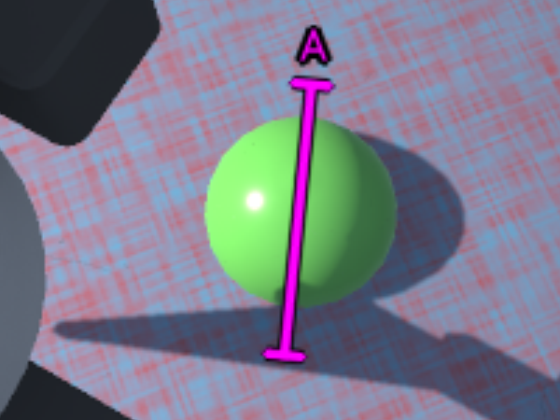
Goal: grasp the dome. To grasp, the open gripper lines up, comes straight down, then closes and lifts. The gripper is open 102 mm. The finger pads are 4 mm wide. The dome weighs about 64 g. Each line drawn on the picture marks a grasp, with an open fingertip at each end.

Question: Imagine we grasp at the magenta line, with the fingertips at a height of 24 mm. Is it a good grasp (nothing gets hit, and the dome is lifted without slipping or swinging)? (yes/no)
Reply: no
